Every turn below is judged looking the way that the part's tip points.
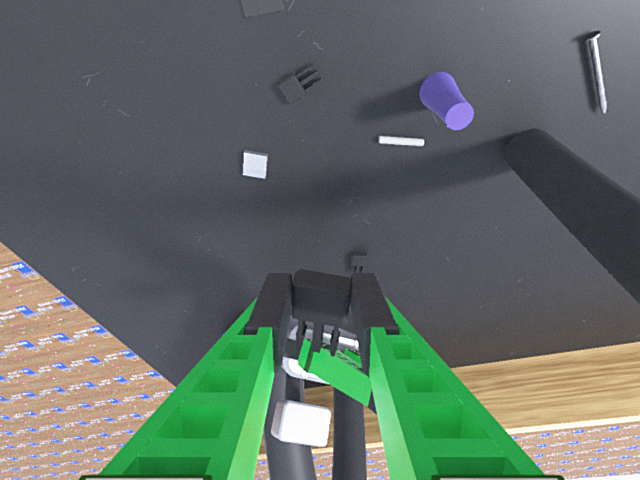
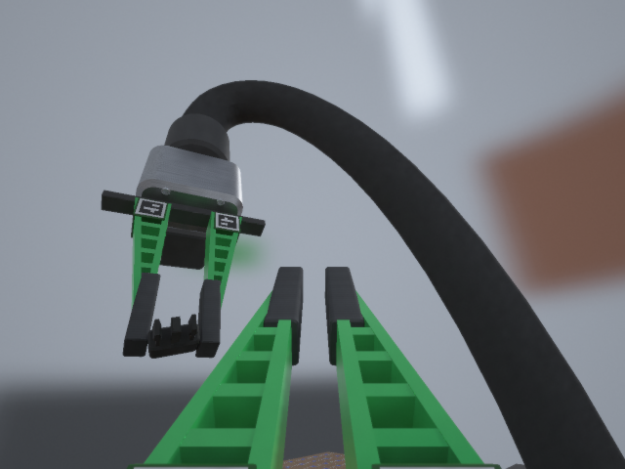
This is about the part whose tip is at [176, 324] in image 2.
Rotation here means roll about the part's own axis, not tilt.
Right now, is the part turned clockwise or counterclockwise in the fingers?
Clockwise

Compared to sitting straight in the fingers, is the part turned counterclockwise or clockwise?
Clockwise
